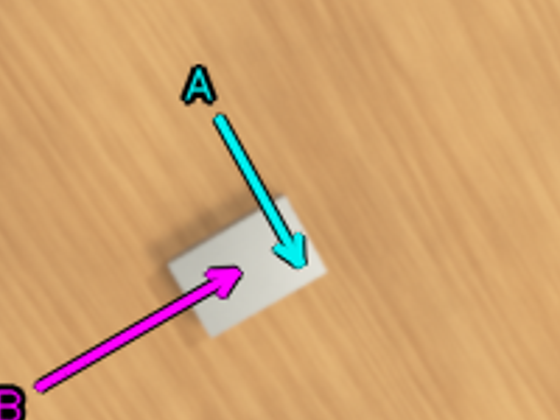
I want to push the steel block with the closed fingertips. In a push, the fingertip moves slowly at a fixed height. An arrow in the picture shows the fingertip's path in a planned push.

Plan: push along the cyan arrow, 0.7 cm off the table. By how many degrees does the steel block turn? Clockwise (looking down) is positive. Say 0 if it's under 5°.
51
